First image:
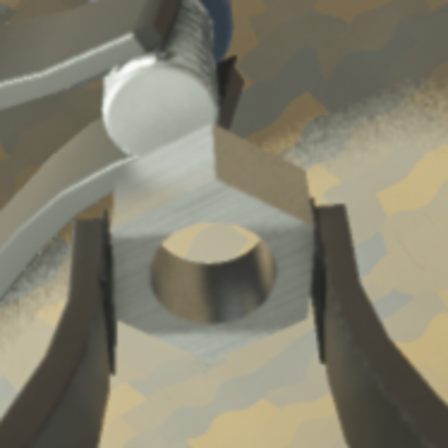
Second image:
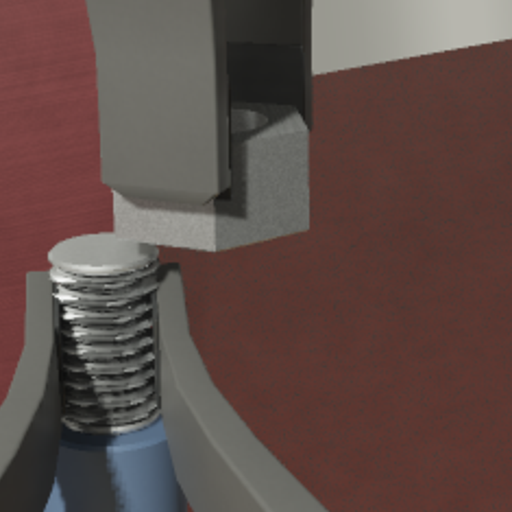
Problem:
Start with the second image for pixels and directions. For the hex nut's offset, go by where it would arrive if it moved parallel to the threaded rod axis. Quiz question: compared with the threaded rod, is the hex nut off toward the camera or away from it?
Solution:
Toward it
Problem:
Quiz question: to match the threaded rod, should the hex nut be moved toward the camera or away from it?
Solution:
Away from it
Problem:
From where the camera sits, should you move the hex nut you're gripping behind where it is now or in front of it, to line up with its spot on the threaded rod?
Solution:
Behind
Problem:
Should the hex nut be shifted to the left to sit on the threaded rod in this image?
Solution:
Yes
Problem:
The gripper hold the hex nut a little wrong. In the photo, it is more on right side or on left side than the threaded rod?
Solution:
Right side
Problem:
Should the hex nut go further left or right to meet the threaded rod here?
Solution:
left
